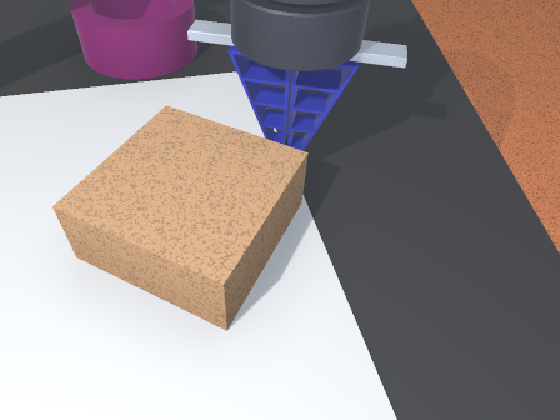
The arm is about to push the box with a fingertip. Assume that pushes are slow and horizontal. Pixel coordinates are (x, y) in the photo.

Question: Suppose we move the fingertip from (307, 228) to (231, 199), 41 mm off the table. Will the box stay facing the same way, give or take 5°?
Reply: Yes.
